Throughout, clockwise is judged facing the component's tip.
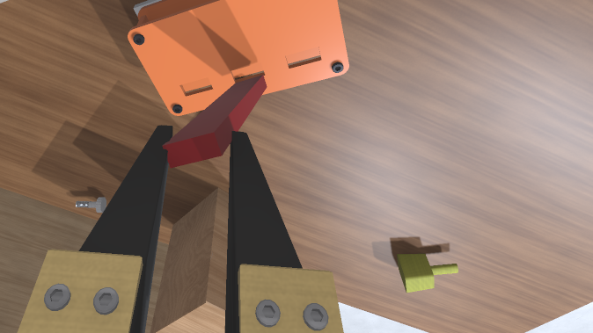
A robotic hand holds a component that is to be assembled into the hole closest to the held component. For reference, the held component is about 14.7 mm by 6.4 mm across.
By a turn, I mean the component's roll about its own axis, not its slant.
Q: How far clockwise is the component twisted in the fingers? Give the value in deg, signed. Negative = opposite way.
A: 24

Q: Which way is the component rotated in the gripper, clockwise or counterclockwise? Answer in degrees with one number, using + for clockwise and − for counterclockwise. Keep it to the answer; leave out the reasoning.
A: 24
